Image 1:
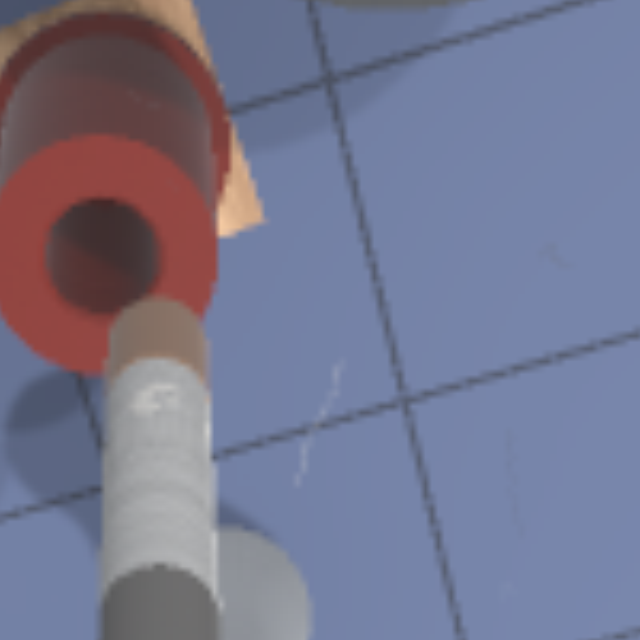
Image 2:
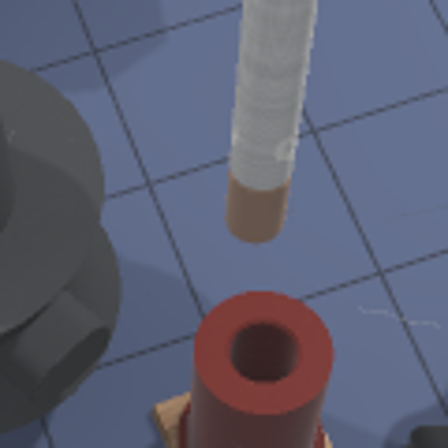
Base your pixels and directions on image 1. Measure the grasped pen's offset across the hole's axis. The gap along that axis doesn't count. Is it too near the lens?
Yes
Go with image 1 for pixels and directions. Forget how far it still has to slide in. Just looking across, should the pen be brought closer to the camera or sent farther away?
farther away
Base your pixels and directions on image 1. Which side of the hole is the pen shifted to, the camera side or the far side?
The camera side, 3.3 mm.
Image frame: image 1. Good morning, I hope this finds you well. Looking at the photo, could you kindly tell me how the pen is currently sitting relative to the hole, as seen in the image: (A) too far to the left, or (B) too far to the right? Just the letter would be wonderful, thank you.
B
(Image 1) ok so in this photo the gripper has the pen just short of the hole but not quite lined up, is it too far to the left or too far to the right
too far to the right
